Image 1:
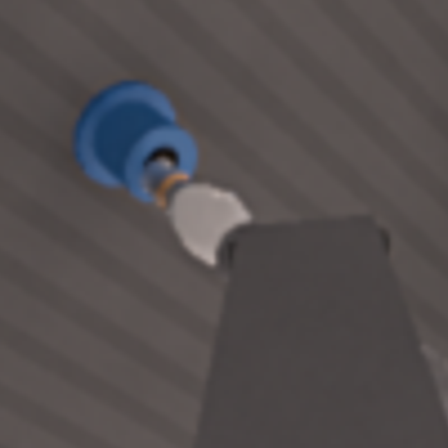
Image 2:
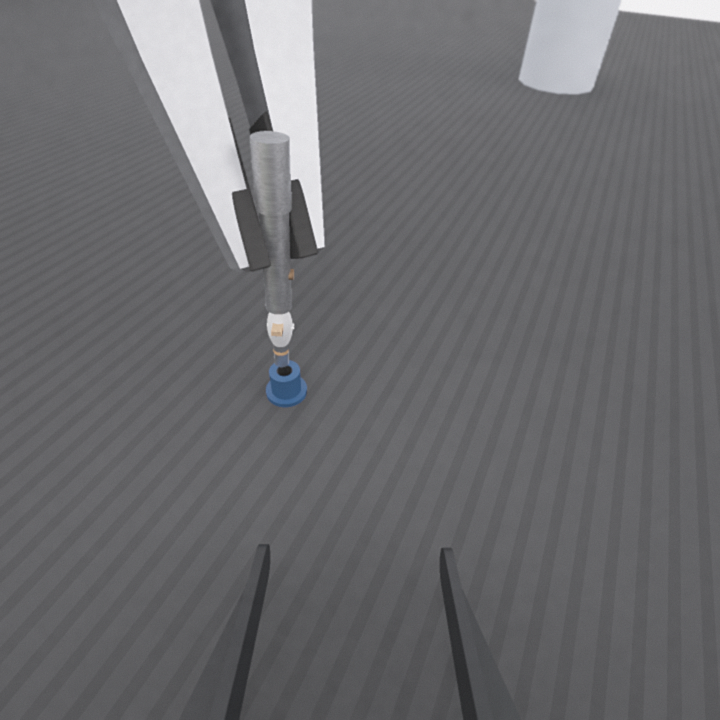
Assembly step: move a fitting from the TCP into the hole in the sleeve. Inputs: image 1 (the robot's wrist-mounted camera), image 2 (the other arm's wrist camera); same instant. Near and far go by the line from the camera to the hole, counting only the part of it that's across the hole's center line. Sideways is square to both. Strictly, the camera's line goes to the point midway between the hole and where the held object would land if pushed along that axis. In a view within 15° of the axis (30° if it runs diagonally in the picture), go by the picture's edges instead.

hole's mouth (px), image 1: (161, 164)
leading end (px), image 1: (157, 177)
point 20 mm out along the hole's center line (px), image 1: (241, 231)
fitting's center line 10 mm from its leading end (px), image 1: (192, 207)
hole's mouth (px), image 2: (284, 370)
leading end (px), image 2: (281, 362)
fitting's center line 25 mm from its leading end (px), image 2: (278, 302)
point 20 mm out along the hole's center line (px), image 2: (279, 326)
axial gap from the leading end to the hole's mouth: 2.2 mm
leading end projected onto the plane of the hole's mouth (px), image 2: (282, 367)
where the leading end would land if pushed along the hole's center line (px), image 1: (148, 170)

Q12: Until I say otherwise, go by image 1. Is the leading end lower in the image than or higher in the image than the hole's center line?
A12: lower

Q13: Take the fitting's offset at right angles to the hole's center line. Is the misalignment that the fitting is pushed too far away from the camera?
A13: No

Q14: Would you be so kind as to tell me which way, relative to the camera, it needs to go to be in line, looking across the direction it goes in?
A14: Away from the camera

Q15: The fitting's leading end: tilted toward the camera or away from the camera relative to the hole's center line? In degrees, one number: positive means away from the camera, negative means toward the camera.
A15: 4.0

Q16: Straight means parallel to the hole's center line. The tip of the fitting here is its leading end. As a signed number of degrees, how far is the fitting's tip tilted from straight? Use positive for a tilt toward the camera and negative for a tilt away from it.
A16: -4.0°

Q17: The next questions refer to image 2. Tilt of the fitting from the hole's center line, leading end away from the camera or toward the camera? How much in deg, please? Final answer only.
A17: toward, 3.2°
